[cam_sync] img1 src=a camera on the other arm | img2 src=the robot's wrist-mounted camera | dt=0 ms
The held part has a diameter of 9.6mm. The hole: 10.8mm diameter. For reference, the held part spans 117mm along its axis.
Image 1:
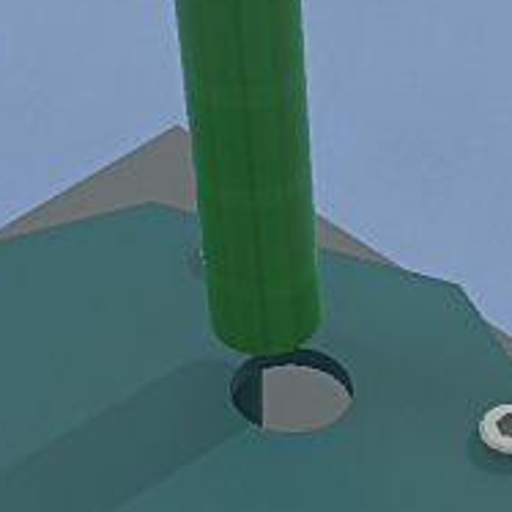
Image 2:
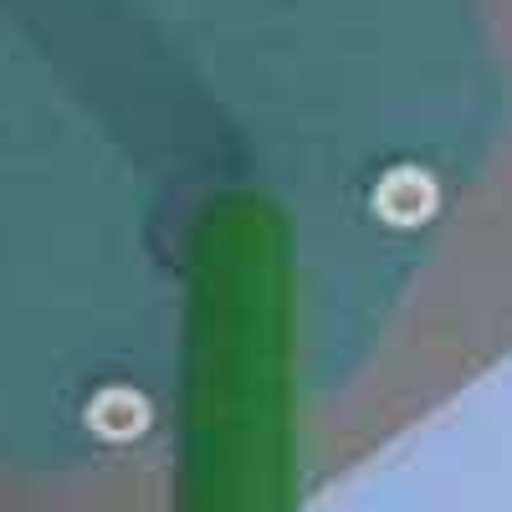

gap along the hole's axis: 5.8 mm
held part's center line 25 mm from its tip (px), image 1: x=245, y=89
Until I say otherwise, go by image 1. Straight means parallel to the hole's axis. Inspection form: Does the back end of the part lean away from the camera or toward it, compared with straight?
The back end leans 2.4° toward the camera.
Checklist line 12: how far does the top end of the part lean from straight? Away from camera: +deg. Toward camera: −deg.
-2.4°
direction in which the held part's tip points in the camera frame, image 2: [-0.06, -0.43, 0.90]
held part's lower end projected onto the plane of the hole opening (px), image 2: x=239, y=208
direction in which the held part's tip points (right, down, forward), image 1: [-0.02, 0.67, 0.74]
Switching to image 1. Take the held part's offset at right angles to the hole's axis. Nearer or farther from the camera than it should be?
farther
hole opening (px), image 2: x=202, y=228
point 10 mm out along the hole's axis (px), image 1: x=291, y=303
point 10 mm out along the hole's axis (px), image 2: x=204, y=283
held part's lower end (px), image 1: x=265, y=315
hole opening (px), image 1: x=291, y=388
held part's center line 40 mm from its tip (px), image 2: x=236, y=474
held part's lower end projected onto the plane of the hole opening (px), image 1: x=265, y=364
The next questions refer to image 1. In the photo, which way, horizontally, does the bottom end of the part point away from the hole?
Right
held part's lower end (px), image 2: x=241, y=239
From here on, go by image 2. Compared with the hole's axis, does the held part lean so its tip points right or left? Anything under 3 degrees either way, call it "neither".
neither
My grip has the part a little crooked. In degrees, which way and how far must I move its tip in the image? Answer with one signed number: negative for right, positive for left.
2.0°
